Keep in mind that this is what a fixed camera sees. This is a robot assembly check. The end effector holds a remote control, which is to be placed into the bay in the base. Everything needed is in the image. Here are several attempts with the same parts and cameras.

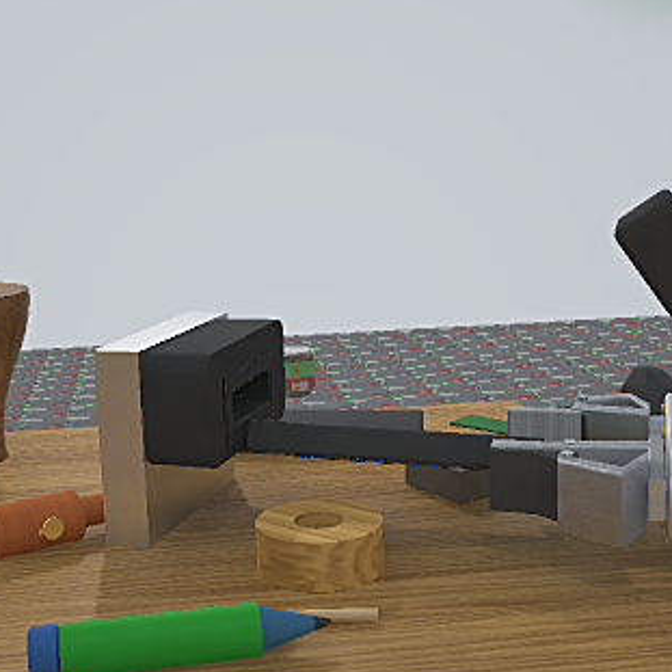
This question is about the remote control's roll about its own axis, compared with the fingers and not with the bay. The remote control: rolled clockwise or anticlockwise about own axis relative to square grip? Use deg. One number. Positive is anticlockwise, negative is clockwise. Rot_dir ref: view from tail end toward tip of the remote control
-19
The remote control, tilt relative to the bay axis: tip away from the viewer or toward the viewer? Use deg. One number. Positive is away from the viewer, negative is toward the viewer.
-1
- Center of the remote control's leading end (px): (261, 437)
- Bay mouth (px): (253, 396)

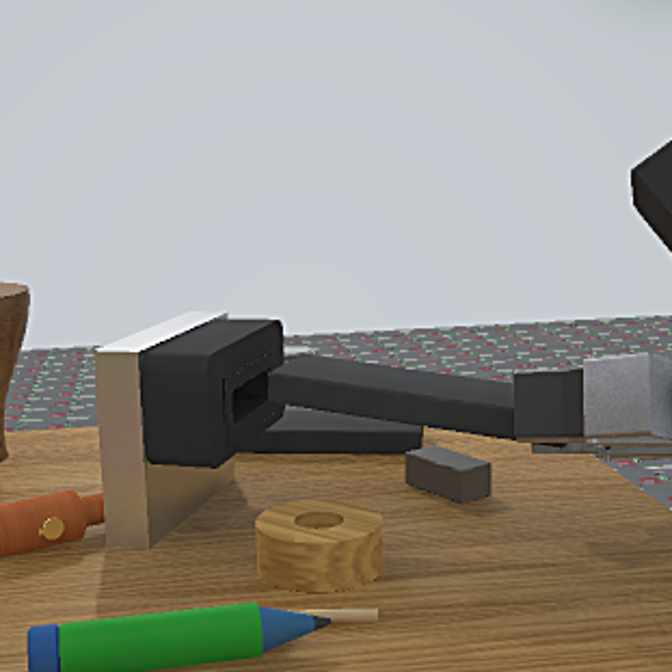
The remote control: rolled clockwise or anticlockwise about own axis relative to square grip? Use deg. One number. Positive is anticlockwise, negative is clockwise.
19
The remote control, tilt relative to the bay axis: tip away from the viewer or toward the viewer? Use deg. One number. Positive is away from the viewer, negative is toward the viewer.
-1
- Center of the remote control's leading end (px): (283, 376)
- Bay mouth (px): (253, 396)

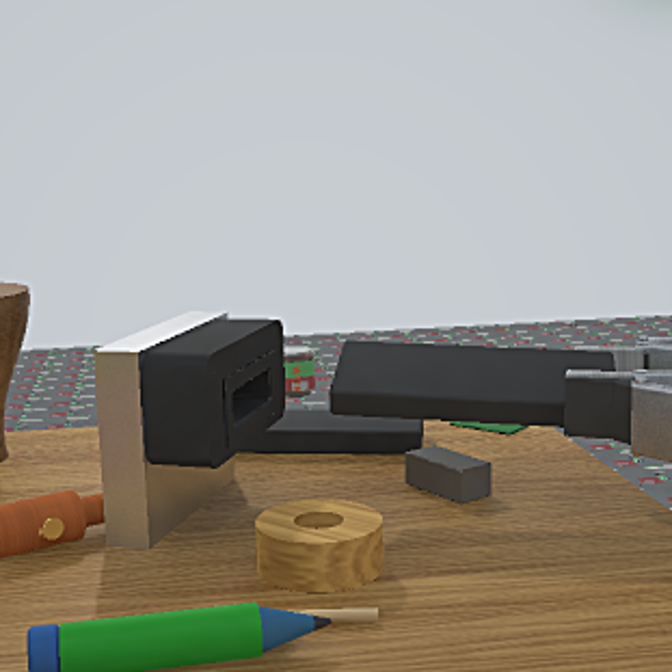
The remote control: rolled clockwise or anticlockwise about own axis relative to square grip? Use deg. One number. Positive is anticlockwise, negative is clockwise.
19
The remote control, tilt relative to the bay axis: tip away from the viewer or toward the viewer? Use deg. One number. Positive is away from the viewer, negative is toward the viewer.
-7
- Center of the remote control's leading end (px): (336, 376)
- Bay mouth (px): (253, 396)

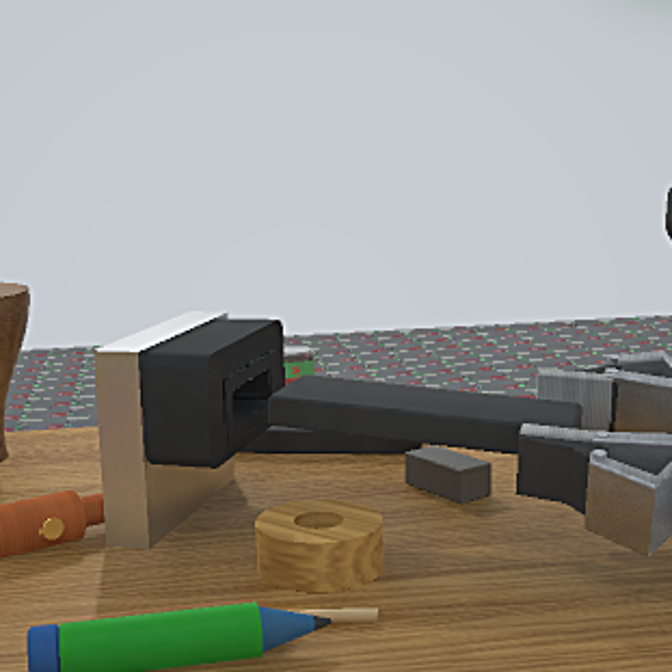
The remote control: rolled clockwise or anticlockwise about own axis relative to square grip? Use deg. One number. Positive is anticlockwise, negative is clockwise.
-12
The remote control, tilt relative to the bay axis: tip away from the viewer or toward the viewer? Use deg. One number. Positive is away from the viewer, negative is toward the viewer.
0
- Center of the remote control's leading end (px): (285, 398)
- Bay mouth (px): (253, 396)

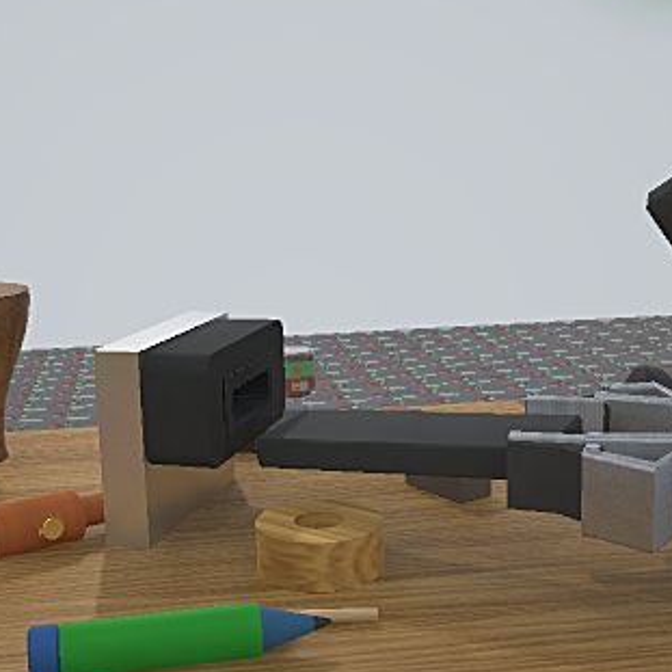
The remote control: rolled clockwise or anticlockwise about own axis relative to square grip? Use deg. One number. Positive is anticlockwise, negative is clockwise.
1
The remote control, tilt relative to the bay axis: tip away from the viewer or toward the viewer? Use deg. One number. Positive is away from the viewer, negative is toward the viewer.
12
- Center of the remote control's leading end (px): (282, 437)
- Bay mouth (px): (253, 396)

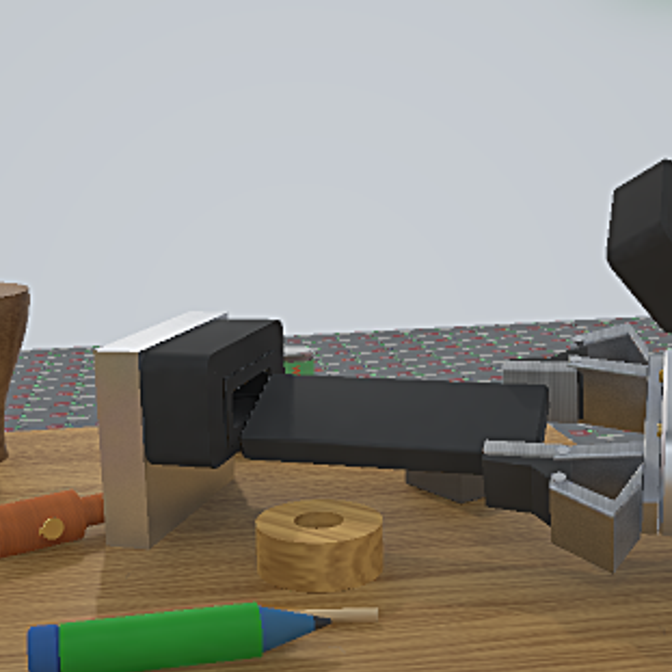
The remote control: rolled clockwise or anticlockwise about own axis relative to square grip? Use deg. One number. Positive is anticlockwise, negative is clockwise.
0
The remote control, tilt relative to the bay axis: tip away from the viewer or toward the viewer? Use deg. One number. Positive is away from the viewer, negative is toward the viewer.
1
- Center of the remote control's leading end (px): (256, 415)
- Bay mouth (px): (253, 396)

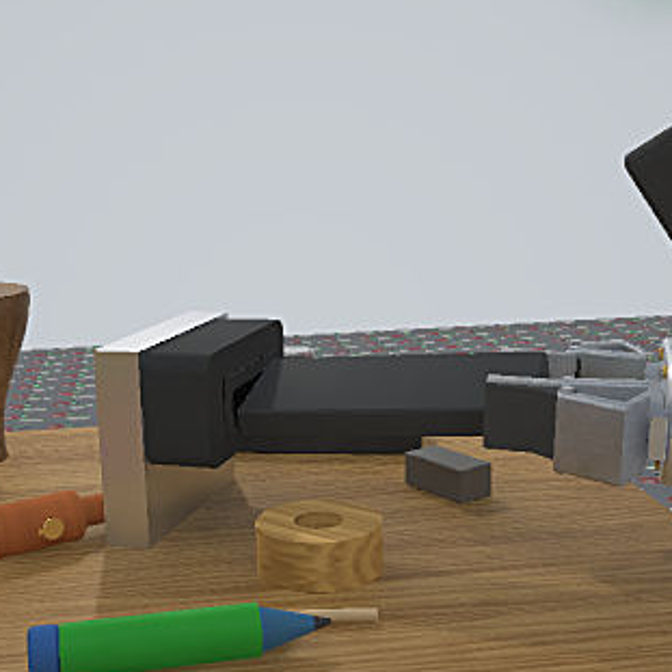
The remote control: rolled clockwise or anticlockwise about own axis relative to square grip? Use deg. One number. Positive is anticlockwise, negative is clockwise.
18
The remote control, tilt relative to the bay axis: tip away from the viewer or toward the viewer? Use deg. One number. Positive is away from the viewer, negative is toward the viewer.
4
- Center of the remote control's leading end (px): (256, 396)
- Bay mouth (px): (253, 396)
